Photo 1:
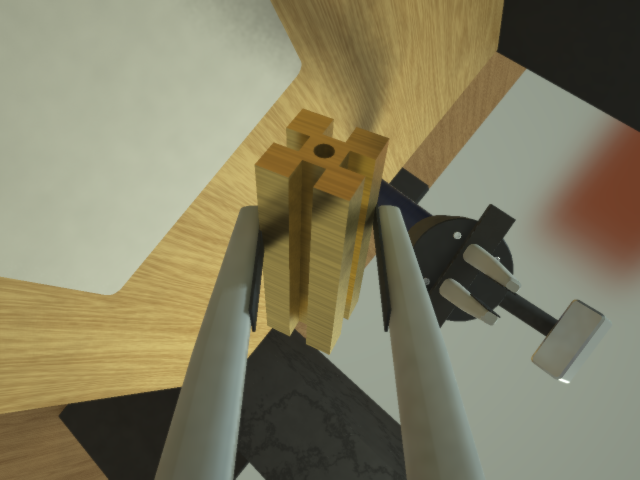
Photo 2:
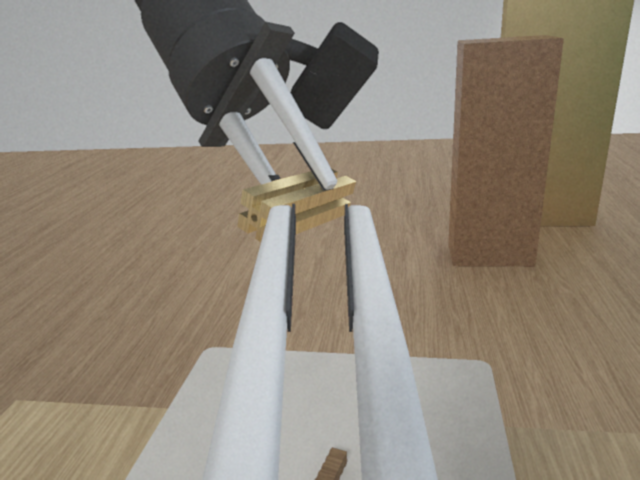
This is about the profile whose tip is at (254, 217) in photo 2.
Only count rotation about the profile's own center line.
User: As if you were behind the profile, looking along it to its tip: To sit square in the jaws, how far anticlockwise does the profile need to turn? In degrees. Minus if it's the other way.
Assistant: 26

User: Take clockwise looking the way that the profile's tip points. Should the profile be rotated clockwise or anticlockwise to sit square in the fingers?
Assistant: anticlockwise

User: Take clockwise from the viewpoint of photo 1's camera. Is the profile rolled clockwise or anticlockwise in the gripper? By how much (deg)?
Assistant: 26 deg clockwise

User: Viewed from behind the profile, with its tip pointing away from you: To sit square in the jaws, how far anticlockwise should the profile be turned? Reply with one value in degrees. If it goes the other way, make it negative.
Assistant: 26
